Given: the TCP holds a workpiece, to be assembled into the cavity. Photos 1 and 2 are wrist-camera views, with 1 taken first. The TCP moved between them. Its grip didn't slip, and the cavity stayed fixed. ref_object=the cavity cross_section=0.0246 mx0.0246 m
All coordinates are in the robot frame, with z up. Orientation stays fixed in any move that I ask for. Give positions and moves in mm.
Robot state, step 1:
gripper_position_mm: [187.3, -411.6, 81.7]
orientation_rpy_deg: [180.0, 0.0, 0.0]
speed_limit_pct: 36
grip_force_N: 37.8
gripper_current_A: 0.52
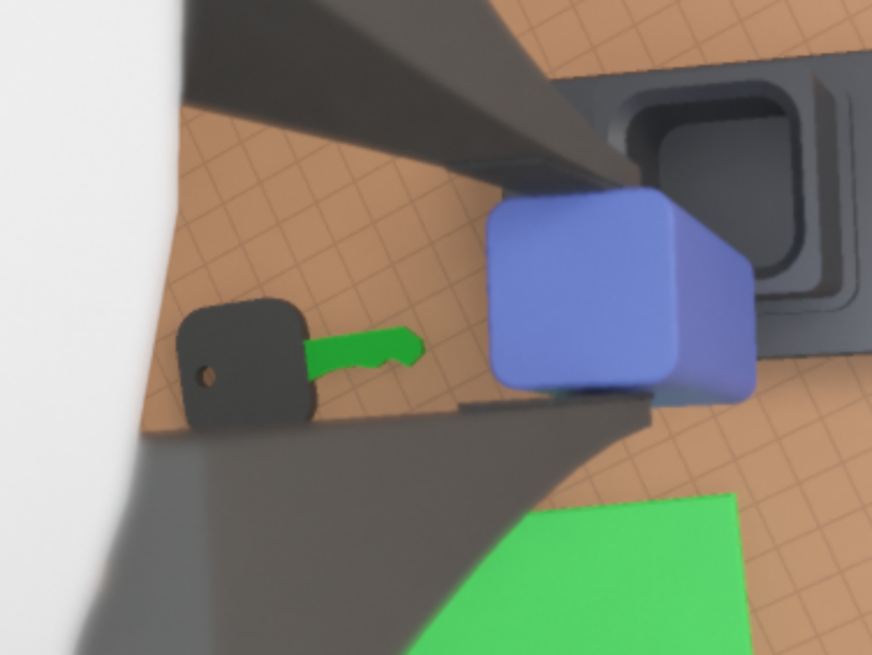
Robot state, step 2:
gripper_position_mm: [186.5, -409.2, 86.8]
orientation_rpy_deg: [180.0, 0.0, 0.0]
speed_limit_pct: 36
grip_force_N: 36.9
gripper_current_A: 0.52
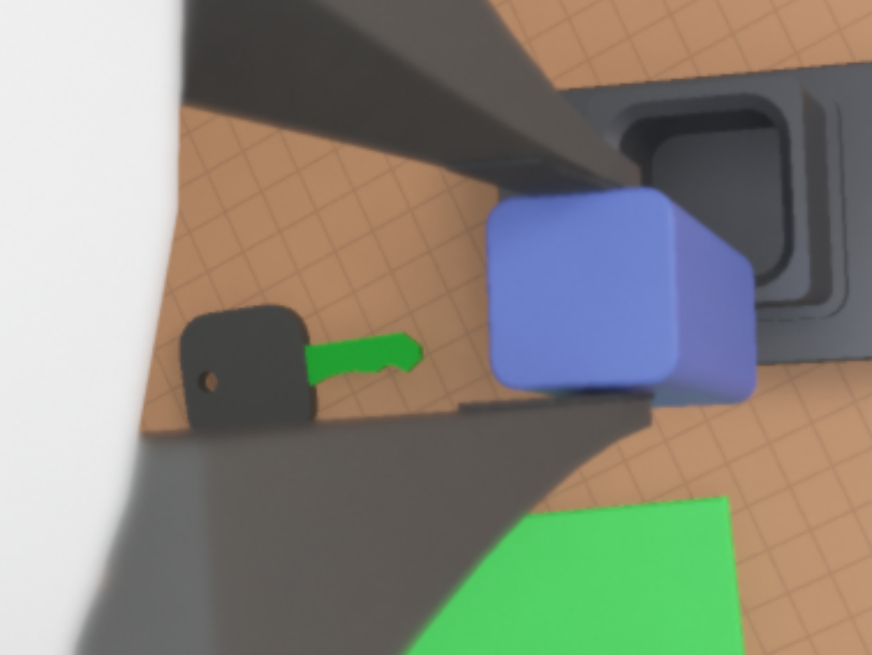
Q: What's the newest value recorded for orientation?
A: [180.0, 0.0, 0.0]
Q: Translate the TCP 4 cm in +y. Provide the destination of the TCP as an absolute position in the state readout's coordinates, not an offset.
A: [186.5, -369.2, 86.8]
